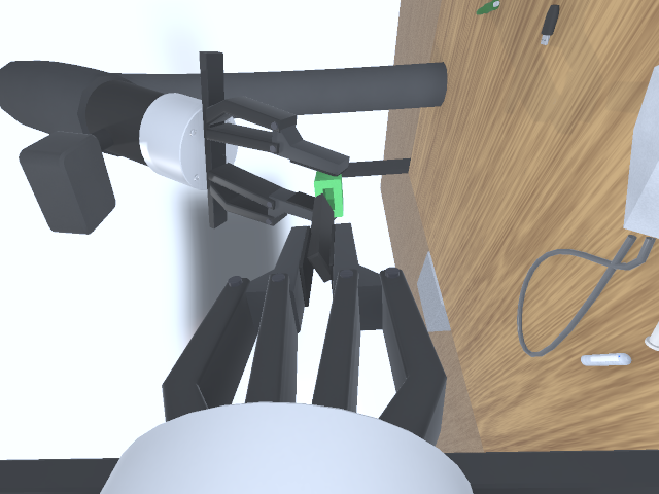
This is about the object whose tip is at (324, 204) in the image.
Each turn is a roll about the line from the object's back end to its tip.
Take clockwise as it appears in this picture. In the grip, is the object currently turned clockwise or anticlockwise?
anticlockwise
